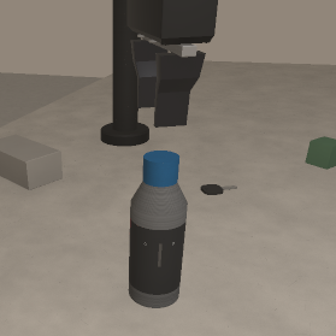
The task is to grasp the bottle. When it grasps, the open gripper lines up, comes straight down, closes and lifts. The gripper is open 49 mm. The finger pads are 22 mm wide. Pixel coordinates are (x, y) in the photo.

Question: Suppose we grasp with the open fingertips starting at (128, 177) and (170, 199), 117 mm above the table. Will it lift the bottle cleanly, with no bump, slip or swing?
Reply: No.
